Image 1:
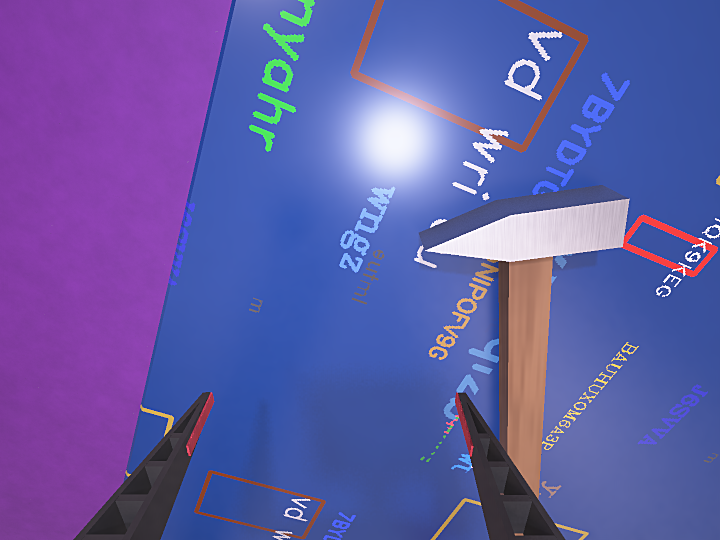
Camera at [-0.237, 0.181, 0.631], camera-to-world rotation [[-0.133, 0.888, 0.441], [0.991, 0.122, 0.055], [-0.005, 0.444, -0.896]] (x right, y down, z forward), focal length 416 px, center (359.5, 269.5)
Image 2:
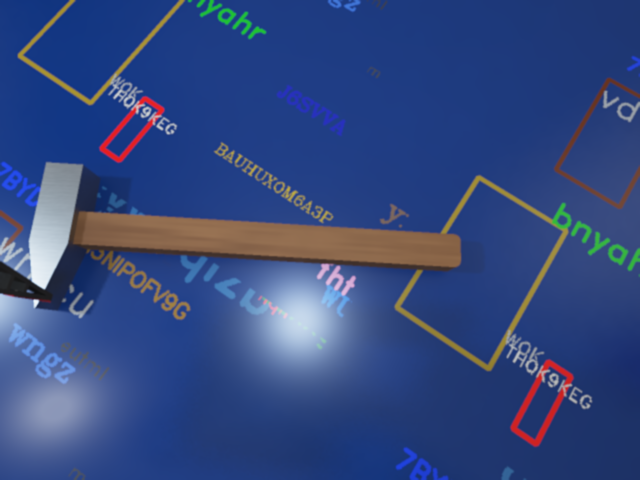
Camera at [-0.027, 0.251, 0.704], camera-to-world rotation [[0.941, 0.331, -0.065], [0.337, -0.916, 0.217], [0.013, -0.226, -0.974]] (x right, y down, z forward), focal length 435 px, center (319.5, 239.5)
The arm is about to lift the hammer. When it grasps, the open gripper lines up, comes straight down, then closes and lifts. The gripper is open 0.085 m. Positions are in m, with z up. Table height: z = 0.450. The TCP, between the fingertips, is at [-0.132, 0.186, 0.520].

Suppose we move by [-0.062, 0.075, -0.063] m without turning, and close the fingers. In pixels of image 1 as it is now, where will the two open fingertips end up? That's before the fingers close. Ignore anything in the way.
[432, 201] and [630, 201]

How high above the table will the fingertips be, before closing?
0.007 m

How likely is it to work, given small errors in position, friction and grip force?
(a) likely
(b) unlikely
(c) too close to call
b
